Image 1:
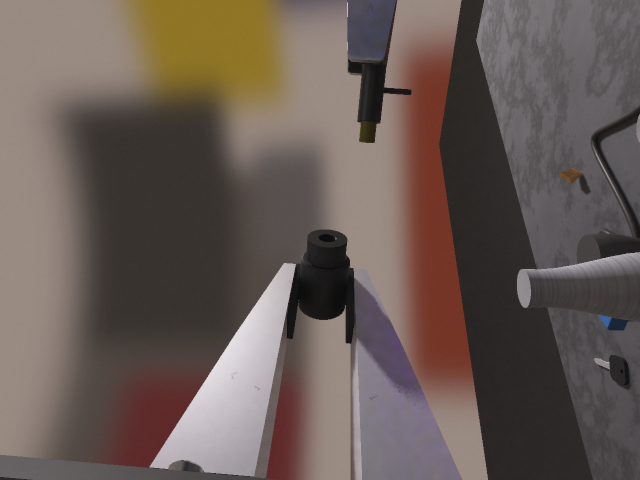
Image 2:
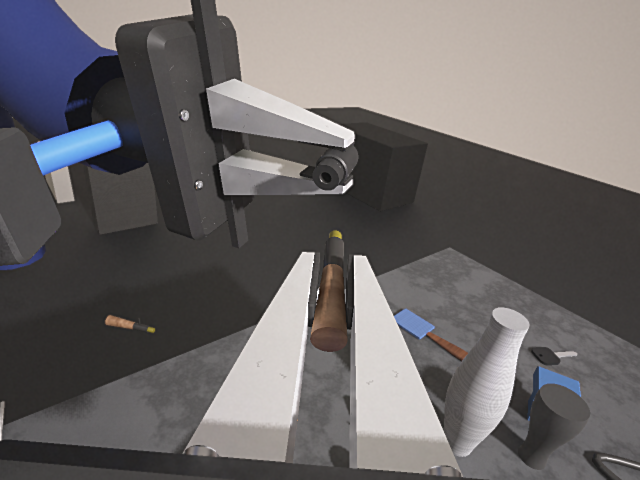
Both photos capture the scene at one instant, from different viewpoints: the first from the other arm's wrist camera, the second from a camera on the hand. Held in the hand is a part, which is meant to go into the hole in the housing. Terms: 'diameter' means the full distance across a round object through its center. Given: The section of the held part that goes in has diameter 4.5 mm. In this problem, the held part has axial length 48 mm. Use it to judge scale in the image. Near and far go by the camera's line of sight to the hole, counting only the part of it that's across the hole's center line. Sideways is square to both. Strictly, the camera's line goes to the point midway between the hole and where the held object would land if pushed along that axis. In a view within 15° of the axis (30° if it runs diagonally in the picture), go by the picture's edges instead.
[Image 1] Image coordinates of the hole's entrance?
(327,237)
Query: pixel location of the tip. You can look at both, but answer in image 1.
(366,142)
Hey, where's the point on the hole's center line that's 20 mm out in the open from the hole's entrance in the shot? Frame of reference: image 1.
(333,169)
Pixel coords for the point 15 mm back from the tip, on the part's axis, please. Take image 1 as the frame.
(372,86)
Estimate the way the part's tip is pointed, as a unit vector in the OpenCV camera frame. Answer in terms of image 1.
[-0.08, 0.98, 0.18]
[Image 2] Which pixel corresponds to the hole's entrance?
(325,178)
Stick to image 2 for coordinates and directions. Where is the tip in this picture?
(335,235)
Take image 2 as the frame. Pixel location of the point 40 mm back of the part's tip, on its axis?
(330,317)
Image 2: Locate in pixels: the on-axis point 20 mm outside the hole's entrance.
(307,201)
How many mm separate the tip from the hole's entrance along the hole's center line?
25.0 mm
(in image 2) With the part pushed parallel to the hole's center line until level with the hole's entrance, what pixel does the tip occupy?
(354,202)
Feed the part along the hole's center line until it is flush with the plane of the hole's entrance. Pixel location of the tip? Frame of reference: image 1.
(357,222)
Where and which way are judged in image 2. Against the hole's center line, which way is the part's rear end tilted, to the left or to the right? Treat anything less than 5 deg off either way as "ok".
Right
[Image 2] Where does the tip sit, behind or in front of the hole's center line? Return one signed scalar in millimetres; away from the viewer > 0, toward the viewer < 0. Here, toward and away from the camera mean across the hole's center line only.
1.8
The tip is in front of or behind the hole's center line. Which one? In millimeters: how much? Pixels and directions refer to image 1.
Behind, 12.9 mm
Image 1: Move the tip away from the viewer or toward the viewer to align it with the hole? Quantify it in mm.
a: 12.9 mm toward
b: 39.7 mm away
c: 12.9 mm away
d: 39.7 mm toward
a
